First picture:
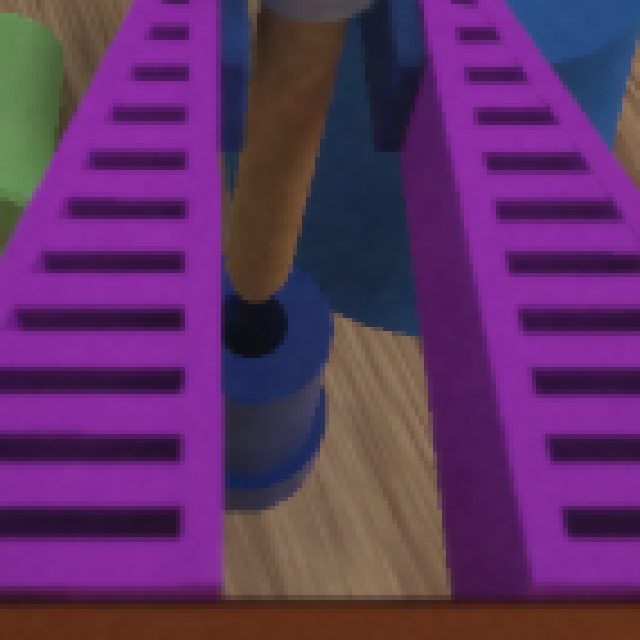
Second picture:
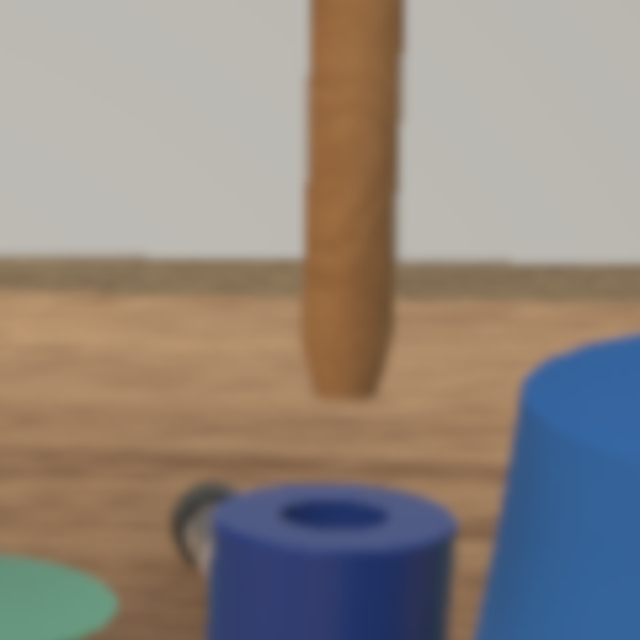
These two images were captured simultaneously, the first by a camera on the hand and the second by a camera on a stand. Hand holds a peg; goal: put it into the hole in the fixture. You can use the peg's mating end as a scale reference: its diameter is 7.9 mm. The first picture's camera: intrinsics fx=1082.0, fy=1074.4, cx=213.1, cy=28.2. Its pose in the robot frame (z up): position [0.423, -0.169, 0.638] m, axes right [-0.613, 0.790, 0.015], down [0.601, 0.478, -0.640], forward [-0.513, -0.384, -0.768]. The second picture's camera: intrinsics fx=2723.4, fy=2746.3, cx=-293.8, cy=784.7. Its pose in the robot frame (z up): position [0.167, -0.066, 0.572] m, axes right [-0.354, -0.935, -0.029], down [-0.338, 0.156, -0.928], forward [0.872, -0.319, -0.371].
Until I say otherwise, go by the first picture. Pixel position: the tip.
(255, 282)
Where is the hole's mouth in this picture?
(251, 322)
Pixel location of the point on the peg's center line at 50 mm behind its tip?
(299, 36)
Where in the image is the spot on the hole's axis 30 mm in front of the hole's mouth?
(262, 208)
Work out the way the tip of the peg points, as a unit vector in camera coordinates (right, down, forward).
[-0.05, 0.63, 0.78]
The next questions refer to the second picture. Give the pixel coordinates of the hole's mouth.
(334, 514)
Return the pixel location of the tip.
(345, 393)
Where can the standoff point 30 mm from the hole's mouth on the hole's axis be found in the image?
(353, 177)
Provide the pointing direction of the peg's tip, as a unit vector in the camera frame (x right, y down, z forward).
[0.06, 0.92, 0.39]
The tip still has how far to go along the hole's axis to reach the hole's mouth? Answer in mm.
11.1 mm
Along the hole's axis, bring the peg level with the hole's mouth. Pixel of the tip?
(338, 515)
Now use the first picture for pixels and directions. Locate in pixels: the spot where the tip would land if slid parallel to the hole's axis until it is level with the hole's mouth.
(251, 320)
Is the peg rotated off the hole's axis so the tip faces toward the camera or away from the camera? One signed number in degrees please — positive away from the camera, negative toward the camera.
0.7
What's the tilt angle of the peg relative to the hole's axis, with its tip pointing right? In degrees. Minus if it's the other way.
-2.1
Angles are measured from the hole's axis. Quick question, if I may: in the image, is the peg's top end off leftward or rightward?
It is off 2.1° rightward.
